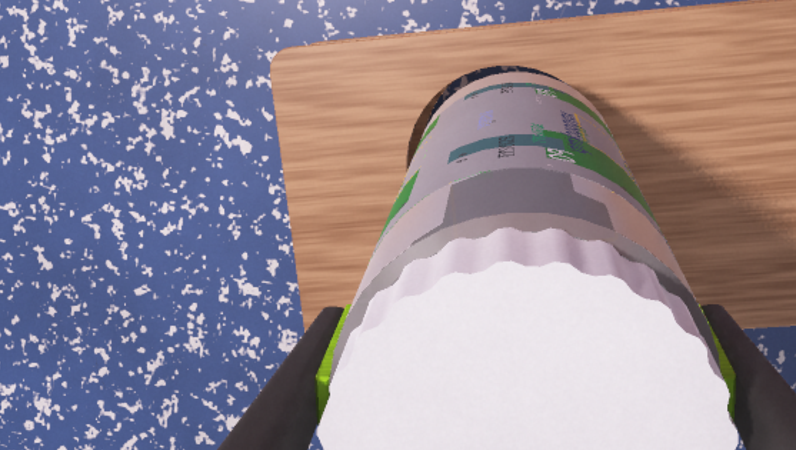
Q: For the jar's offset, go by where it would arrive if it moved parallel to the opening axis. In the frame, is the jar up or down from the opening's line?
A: It's up from the line in the frame.
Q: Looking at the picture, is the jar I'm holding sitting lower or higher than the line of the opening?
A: higher
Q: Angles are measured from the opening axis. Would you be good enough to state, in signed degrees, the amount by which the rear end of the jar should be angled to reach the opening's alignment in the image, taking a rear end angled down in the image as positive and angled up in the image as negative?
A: -4.0°
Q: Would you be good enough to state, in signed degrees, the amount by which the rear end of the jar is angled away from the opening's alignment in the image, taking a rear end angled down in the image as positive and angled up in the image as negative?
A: +4.0°
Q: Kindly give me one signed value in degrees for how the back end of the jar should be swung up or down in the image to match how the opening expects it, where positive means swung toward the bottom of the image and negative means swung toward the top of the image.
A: -4.0°
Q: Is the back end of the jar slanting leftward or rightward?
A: It slants rightward.
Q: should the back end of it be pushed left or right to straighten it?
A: left
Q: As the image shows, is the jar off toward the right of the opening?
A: Yes
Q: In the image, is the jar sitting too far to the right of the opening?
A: Yes
